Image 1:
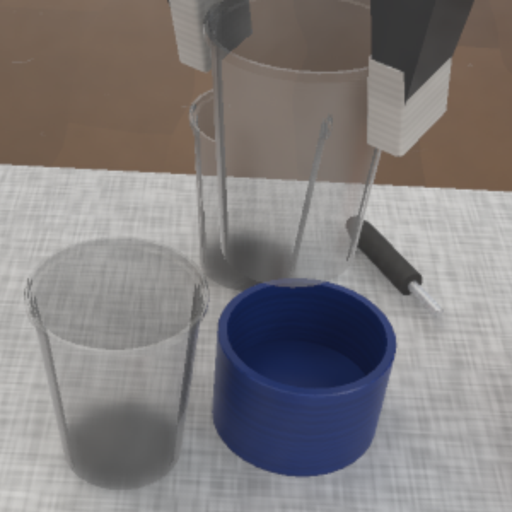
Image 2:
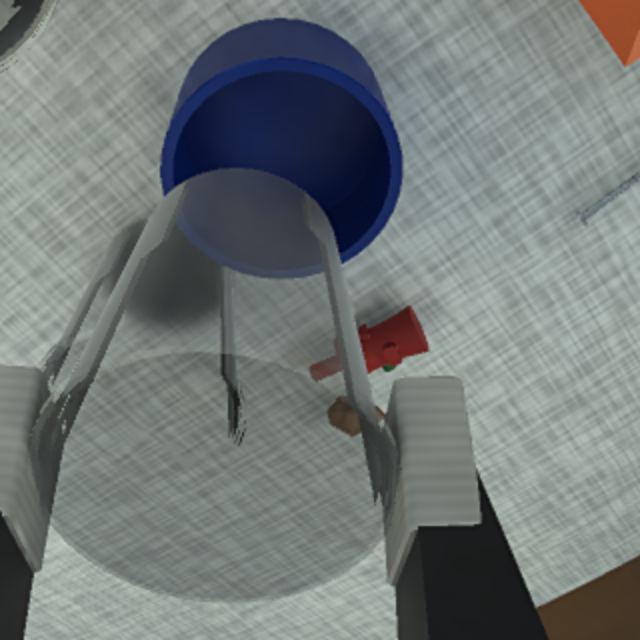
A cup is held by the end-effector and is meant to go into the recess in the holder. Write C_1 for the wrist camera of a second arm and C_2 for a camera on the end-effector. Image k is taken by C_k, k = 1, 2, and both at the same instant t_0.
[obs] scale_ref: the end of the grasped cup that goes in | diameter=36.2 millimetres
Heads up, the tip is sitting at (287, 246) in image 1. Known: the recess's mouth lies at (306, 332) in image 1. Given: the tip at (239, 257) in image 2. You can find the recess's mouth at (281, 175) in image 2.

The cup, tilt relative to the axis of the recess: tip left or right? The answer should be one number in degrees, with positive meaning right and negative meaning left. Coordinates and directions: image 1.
+1

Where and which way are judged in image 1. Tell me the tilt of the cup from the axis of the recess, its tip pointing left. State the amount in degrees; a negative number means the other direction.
-1

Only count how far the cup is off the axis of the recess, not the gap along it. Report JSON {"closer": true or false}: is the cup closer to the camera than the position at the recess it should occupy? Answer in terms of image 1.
{"closer": false}

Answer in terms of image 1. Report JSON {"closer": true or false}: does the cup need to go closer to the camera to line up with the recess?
{"closer": true}

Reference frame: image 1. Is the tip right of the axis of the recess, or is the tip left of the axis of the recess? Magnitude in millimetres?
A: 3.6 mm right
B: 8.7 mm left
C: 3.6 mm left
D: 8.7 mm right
B

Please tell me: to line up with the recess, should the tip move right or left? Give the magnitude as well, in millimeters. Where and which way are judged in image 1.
right, 8.7 mm

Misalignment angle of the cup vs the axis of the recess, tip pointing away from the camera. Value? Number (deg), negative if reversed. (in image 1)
0

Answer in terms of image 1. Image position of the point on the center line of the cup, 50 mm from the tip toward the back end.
(305, 66)

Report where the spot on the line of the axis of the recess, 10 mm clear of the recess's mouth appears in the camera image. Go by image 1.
(311, 305)

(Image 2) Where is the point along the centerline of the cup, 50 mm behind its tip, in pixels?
(217, 444)

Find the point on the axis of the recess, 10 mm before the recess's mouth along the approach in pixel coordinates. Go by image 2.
(282, 196)

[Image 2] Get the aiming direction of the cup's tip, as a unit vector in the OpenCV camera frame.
[0.06, -0.47, 0.88]

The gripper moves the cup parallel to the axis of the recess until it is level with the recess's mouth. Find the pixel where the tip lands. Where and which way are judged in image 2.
(244, 190)

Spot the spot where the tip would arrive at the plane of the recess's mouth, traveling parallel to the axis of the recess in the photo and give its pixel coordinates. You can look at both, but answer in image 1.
(277, 326)

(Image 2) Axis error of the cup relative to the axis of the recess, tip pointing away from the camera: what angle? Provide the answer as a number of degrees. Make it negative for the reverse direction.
0

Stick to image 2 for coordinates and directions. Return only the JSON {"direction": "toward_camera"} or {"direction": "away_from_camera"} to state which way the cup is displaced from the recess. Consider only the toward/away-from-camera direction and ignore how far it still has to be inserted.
{"direction": "away_from_camera"}

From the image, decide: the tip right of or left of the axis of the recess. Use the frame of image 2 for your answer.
left

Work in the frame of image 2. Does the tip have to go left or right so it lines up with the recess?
right
